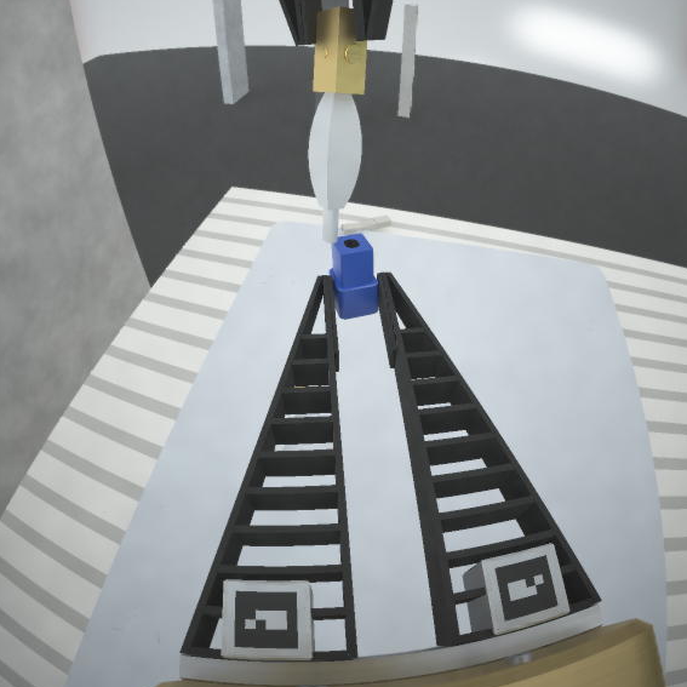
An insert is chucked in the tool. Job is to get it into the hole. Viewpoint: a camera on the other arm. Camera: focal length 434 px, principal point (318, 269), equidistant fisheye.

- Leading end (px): (329, 240)
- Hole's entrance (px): (351, 243)
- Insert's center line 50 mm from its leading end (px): (338, 80)
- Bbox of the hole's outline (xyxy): [343, 239, 359, 248]
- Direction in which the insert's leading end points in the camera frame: [-0.05, 0.92, 0.40]
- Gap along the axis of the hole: 2 mm
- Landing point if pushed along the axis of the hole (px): (329, 245)
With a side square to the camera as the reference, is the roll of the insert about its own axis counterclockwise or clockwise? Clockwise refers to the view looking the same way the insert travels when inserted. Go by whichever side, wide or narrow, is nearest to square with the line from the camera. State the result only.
Counterclockwise
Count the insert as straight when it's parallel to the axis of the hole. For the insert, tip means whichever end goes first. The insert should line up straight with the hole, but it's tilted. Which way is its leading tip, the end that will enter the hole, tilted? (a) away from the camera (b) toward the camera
b
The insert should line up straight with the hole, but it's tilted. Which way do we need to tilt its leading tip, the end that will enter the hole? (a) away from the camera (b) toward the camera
a
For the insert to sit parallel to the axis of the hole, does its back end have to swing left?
Yes
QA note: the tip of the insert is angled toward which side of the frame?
Left
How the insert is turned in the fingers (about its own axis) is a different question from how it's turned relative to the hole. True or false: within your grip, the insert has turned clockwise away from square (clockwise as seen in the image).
True
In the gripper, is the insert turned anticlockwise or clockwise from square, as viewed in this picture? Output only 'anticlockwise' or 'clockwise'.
clockwise
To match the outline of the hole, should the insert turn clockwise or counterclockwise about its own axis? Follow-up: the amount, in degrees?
Can't tell exactly from this view: probably between 22° clockwise and 9° counterclockwise. I'd look again from closer, or from another side.
